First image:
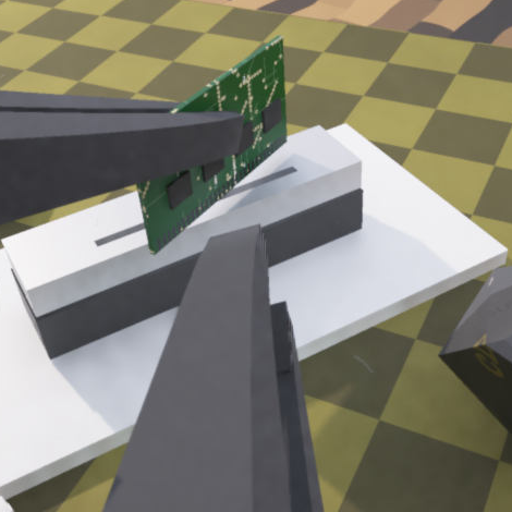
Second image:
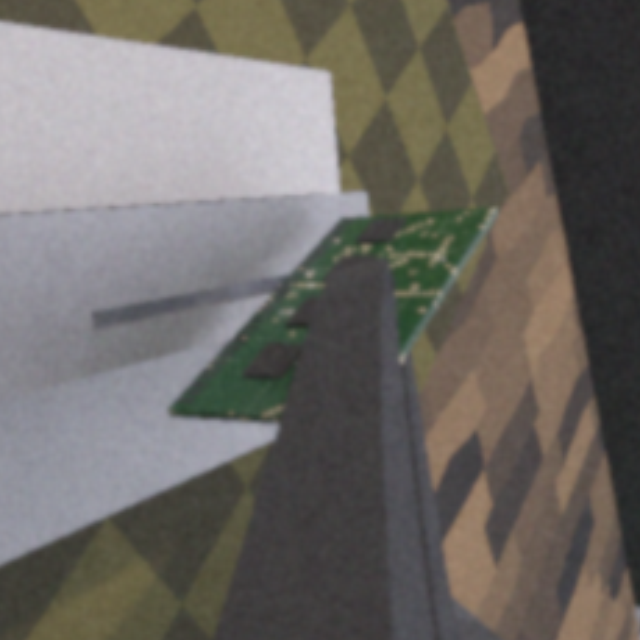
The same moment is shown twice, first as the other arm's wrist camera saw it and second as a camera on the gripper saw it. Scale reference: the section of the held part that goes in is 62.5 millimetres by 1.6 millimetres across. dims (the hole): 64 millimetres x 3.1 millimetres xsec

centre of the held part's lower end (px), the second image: [266, 303]
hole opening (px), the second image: [230, 294]
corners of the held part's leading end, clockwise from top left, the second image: [338, 219], [340, 226], [173, 412], [169, 405]
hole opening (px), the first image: [200, 204]
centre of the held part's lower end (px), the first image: [224, 193]

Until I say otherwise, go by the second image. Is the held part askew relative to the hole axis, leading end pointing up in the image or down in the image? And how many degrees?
0.0°
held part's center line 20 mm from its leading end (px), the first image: [217, 133]
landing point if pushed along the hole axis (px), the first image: [225, 201]

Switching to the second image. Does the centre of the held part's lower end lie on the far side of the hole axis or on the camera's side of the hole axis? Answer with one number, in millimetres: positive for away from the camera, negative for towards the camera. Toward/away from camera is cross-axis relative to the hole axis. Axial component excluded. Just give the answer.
7.0

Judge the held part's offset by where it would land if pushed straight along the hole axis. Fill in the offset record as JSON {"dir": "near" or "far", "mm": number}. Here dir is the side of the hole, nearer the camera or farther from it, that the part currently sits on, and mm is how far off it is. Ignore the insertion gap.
{"dir": "far", "mm": 7.0}
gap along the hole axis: 2.8 mm
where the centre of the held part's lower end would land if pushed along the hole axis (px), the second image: [254, 303]

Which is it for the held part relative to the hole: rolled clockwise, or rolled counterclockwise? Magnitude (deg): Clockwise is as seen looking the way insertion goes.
25.5° counterclockwise

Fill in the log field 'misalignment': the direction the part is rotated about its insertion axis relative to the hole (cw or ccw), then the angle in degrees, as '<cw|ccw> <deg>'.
ccw 25.5

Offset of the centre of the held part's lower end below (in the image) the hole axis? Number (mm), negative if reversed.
1.8

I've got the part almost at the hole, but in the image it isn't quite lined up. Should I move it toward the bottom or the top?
top
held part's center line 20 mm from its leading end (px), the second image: [360, 302]
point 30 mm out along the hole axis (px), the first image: [187, 113]
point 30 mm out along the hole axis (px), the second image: [377, 291]
